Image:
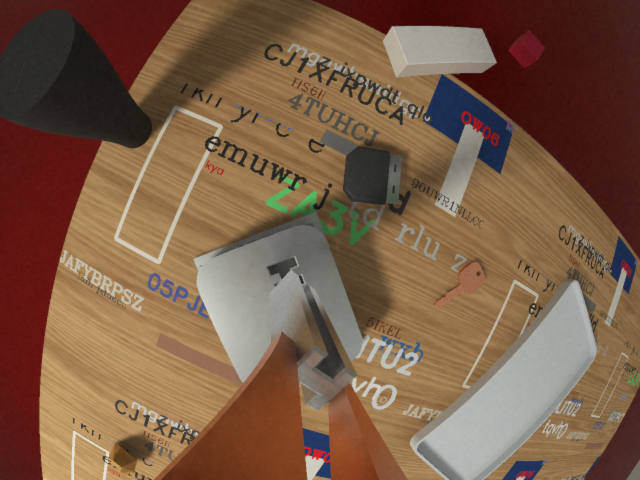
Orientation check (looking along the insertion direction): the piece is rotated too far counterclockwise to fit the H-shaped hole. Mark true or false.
True
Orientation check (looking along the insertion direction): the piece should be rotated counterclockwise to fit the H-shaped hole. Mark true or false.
False
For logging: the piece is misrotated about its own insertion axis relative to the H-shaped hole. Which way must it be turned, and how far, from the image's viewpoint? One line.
clockwise 27.6 degrees
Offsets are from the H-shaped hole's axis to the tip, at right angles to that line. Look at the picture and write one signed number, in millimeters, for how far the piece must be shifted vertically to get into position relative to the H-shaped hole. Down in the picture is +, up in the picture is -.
-3 mm
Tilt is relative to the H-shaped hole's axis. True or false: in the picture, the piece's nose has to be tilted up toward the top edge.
False
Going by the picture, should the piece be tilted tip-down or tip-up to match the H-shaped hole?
tip-down
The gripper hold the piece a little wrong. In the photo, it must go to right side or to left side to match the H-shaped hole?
Left side
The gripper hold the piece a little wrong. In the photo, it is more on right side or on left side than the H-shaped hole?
Right side
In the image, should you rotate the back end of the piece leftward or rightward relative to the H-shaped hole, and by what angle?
Leftward, 2.0°
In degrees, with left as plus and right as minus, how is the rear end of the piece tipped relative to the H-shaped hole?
-2.0°
